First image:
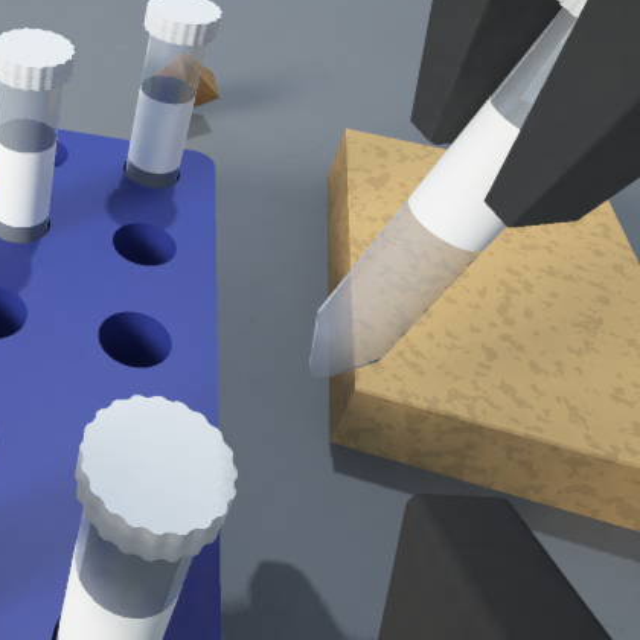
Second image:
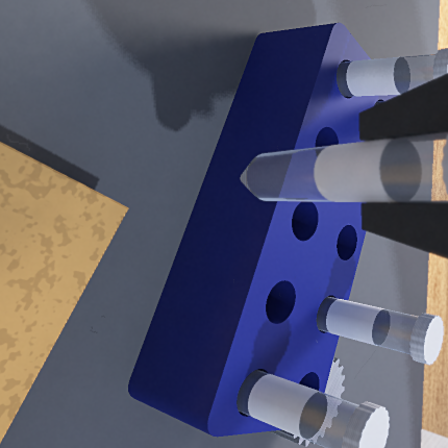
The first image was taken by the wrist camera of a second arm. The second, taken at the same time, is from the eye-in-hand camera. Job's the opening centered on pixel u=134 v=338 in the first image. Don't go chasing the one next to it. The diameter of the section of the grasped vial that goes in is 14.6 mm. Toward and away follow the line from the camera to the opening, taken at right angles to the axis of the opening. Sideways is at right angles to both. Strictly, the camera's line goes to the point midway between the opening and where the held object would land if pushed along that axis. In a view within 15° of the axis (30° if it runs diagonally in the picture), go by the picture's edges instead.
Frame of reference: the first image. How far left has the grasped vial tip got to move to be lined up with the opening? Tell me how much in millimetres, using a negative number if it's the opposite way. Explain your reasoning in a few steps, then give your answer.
Tip at (316, 372), opening at (134, 338)
Gap along the axis ≈ 2.8 mm
Pushed straight in, it lands at (312, 380)
Its miss has a component of 182.2 px right
Scale that way ≈ 4.86 px/mm
Offset = 182.2 / 4.86 = 37.5 mm
=> 37.5

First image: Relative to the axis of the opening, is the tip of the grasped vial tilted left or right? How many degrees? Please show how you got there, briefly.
Tip at (316, 372)
50 mm back along its center line: (467, 198)
If it were straight, that would be at (400, 182)
The difference has a component of 72.6 px right
At about 6.44 px/mm, that's 72.6 / 6.44 = 11.3 mm
Its tail end leans asin(11.3 / 50) = 13° that way, so its tip points left
=> left, 13 degrees
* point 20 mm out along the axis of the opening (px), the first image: (149, 272)
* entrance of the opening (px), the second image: (305, 220)
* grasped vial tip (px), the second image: (245, 178)
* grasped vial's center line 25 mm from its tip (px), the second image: (291, 175)
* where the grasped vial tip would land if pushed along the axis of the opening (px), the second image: (239, 177)

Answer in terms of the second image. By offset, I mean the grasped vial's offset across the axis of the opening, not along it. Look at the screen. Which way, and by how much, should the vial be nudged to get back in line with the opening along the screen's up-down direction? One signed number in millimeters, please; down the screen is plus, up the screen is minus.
+12.7 mm

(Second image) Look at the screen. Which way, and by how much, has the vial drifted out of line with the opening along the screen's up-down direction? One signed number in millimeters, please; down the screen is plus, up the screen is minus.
-12.7 mm

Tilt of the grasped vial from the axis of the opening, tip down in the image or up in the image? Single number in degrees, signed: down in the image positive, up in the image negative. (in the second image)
3

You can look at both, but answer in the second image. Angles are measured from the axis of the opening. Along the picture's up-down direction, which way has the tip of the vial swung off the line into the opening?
Downward

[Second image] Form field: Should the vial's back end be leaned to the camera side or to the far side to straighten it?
The back end should be leaned 13° to the far side.

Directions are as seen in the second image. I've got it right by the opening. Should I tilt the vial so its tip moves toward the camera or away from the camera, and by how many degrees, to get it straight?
Tip toward the camera, 13°

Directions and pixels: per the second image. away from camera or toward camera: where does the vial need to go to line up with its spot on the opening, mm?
away from camera, 35.9 mm

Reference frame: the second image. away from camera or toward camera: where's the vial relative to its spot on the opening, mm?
toward camera, 35.9 mm
